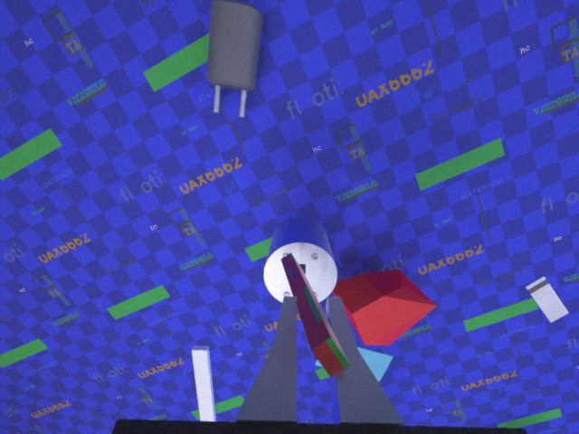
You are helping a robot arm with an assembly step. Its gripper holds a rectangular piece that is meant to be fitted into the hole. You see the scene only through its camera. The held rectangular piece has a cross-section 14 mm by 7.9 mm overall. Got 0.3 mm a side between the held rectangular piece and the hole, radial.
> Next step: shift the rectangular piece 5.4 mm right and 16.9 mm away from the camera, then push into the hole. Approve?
No. Swing the rectangular piece's rear end 11° left and 6° away from the camera, pivoting on its tip. Twist it 31° clockwise, as seen from its rear end. Then make that move, and guide it straight in.
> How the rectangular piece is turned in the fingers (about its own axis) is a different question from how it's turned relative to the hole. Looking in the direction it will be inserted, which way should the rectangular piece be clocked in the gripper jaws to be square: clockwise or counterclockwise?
Clockwise
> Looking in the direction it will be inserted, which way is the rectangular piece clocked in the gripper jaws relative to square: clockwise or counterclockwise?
Counterclockwise
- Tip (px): (291, 264)
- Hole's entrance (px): (299, 272)
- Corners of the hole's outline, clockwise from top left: (293, 263), (305, 263), (305, 281), (293, 281)
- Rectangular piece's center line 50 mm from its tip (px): (310, 309)
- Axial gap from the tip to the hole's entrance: 18.4 mm
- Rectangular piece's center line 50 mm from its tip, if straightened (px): (289, 319)
